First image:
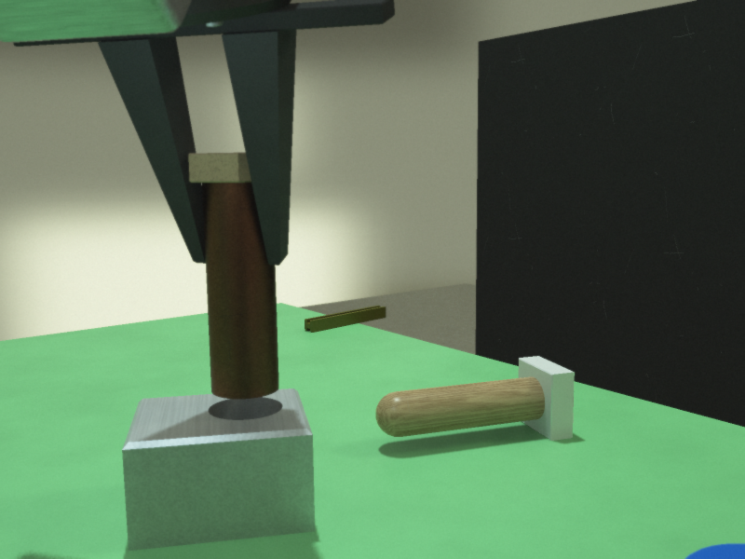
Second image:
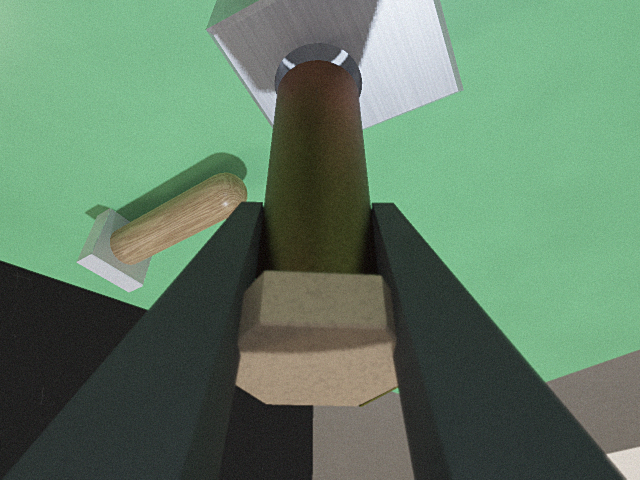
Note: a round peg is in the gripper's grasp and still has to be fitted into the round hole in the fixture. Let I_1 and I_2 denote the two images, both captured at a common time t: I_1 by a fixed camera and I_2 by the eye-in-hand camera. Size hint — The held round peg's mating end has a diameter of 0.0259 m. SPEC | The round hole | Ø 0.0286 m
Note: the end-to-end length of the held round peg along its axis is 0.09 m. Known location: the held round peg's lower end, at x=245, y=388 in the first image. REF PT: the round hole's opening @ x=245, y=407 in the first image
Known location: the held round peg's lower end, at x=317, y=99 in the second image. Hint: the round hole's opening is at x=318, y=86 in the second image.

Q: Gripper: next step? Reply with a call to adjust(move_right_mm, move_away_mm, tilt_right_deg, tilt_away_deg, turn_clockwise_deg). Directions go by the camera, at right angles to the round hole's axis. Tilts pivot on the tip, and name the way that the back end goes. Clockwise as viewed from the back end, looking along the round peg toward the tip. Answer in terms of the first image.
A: adjust(-0.2, -0.1, 0, 0, 0)
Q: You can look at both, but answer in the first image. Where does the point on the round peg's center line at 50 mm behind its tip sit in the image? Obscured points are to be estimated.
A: x=240, y=260
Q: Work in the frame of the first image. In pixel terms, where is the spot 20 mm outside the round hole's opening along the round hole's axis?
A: x=243, y=357
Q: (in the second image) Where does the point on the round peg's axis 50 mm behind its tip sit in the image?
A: x=317, y=214
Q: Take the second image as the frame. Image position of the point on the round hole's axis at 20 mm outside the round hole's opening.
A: x=318, y=122
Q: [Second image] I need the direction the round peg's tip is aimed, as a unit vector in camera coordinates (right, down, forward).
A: [0.00, -0.76, 0.65]
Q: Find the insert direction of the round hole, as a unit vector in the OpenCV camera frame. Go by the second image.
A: [0.00, -0.76, 0.65]
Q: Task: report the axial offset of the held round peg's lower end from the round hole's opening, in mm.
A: 7.5 mm
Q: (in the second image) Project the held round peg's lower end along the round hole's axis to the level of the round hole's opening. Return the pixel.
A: x=317, y=86
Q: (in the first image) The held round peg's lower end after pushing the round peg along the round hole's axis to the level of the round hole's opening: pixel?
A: x=246, y=407
